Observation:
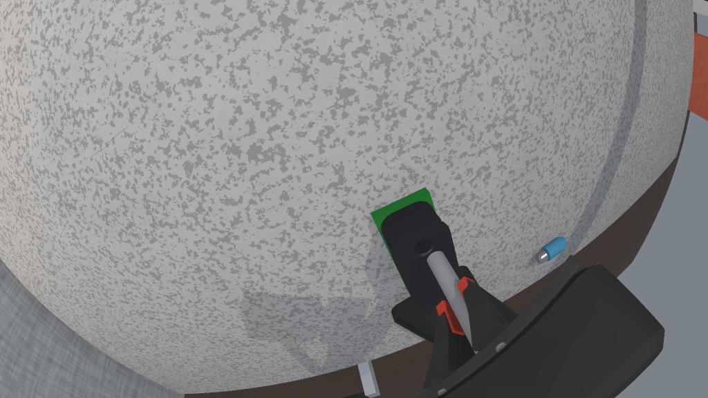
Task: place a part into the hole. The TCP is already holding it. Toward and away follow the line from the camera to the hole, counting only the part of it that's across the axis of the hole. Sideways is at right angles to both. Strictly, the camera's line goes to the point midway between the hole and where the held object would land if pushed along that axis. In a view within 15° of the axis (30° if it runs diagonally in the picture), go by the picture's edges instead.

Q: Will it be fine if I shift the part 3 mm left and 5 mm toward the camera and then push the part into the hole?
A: Not yet. Tilt the part's tail end 5.9° toward the camera, pivoting on its tip. Then make that move, and push it straight in.
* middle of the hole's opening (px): (423, 247)
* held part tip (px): (434, 256)
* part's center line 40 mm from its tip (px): (462, 305)
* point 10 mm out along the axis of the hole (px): (429, 257)
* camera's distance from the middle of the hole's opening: 17.2 cm
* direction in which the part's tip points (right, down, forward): [-0.19, -0.53, 0.83]
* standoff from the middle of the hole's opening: 6 mm
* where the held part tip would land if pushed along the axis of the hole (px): (430, 249)
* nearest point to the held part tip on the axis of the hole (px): (427, 253)
